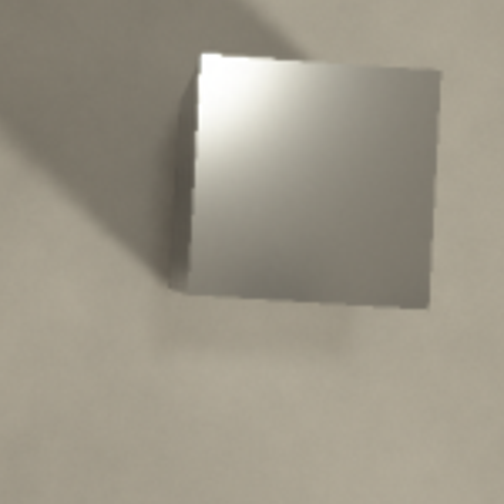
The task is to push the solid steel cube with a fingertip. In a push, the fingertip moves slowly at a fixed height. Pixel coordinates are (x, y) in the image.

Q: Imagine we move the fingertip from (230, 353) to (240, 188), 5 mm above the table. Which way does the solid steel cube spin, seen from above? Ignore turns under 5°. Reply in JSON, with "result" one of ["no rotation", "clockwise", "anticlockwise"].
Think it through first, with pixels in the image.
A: In the image, it goes mostly up.
The center of mass is at (288, 192). Projected to the push's height, it's at (271, 199).
The push's line passes left of the center of mass.
Pushing up, left of the center of mass, turns it clockwise.
Answer: {"result": "clockwise"}
